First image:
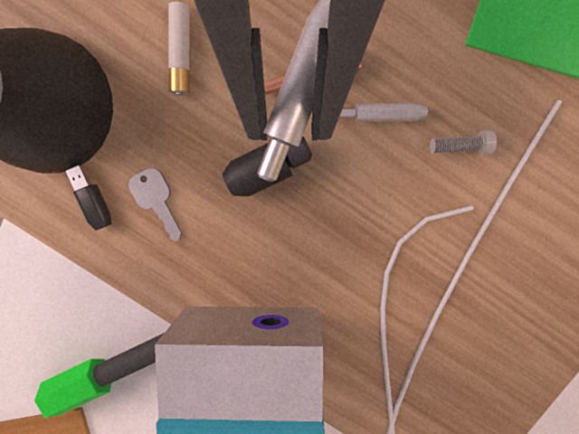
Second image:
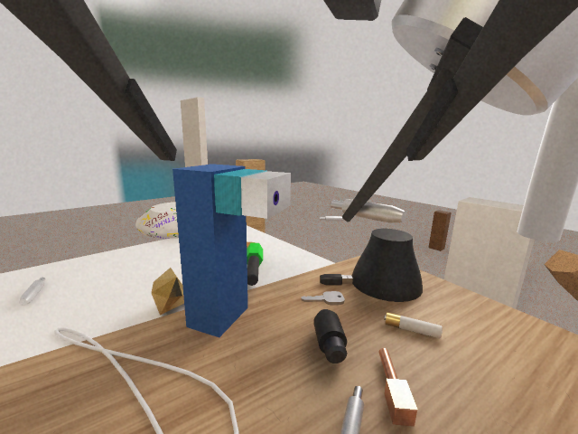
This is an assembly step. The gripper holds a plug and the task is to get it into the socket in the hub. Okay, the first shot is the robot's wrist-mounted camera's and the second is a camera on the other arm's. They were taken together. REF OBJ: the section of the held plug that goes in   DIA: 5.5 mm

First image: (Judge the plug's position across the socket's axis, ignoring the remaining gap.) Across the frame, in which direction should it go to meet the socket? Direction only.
right
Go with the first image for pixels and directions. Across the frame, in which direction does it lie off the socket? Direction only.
left
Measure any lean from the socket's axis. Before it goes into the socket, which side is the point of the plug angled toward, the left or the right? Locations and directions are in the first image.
It's angled toward the left.
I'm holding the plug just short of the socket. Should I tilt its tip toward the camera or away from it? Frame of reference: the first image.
Toward the camera.
